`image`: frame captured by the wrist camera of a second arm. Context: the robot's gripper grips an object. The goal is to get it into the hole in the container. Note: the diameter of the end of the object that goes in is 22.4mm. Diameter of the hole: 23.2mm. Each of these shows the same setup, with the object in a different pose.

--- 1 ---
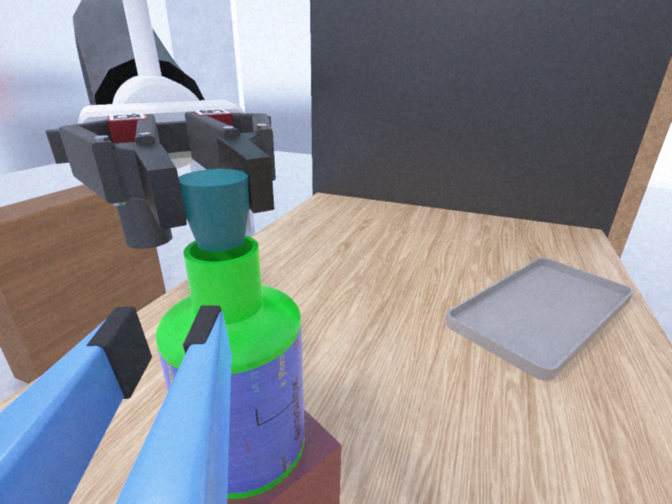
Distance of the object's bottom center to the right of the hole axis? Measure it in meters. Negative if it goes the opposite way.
+0.0001
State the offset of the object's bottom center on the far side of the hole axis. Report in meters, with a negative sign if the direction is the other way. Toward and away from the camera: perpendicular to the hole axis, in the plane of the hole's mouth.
0.0000
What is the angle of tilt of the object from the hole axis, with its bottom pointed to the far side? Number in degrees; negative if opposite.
-0.2
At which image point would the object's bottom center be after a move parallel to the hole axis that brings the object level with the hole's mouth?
[222, 247]
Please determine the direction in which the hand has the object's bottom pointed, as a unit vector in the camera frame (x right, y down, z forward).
[-0.01, 0.90, 0.43]

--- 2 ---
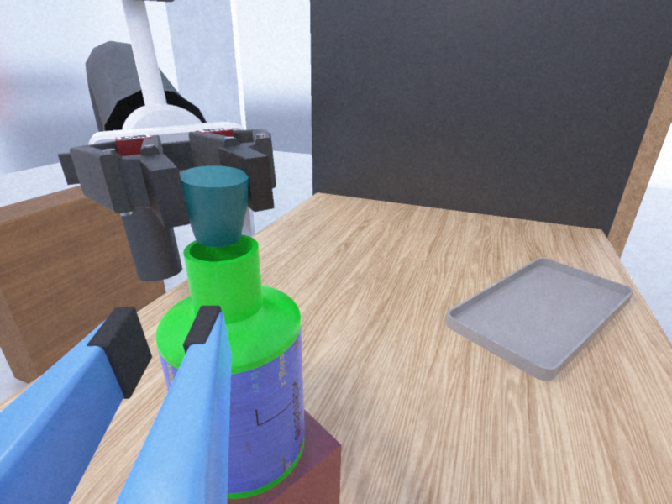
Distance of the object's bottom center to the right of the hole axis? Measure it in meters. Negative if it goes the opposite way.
-0.0007
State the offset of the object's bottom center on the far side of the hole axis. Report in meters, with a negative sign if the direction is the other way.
+0.0068
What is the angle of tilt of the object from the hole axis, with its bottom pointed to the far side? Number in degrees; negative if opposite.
+4.5
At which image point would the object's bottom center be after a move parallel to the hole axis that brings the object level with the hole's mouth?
[219, 240]
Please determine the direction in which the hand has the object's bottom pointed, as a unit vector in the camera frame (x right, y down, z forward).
[-0.09, 0.87, 0.49]
